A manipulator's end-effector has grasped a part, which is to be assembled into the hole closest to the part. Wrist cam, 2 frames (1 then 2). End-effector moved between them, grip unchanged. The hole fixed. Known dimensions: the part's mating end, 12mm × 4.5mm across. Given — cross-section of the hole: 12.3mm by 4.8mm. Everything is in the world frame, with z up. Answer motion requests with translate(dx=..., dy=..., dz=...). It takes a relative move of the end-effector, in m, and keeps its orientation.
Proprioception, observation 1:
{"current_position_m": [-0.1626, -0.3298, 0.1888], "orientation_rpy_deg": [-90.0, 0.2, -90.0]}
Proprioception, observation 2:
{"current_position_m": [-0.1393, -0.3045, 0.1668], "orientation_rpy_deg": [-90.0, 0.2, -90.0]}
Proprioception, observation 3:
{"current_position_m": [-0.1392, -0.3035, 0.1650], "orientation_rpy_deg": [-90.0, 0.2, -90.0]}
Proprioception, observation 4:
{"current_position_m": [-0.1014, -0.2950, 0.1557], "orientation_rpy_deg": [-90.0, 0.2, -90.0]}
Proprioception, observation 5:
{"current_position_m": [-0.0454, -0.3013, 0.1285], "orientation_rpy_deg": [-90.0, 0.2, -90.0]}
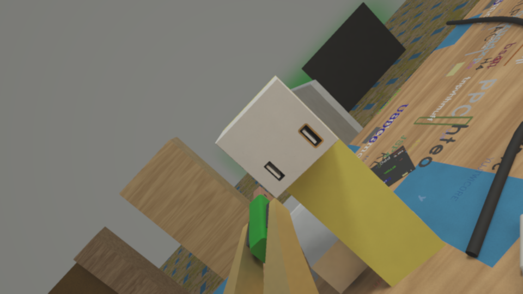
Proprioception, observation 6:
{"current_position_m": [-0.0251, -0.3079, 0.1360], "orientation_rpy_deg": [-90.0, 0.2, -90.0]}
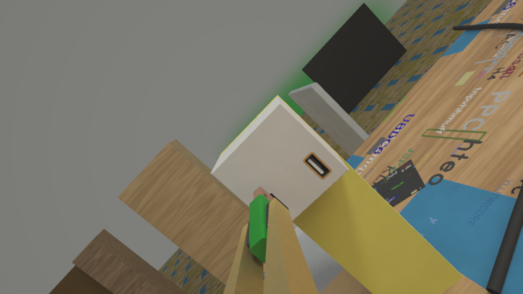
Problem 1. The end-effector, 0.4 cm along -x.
translate(dx=-0.0040, dy=0.0000, dz=0.0000)
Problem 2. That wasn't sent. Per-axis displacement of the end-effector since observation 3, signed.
[0.1141, -0.0044, -0.0290]
